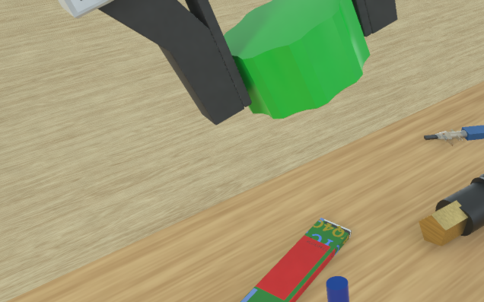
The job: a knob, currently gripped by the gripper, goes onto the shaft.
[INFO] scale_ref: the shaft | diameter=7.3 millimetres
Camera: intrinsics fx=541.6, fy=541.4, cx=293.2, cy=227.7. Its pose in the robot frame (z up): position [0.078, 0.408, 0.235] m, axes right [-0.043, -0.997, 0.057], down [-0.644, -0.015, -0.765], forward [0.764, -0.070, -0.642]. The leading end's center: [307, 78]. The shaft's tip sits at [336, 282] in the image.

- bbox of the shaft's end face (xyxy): [325, 276, 348, 290]
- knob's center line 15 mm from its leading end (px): [284, 26]
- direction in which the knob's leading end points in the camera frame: [0.39, 0.68, 0.62]
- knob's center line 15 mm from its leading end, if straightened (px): [301, 18]
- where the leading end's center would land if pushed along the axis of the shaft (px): [327, 283]

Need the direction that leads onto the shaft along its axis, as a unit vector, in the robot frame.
[-0.12, -0.16, -0.98]

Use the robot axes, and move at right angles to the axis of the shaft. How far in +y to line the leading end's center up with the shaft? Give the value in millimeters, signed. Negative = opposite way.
-3

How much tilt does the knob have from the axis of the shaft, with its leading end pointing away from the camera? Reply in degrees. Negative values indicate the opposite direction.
+9

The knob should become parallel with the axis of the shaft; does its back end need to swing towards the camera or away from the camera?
away

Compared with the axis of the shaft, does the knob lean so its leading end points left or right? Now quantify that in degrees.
right, 17 deg

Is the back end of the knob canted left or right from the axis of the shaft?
left

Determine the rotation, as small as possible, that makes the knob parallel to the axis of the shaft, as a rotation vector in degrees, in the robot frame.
[17, 7, -3]

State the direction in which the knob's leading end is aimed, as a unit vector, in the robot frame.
[0.02, -0.45, -0.89]
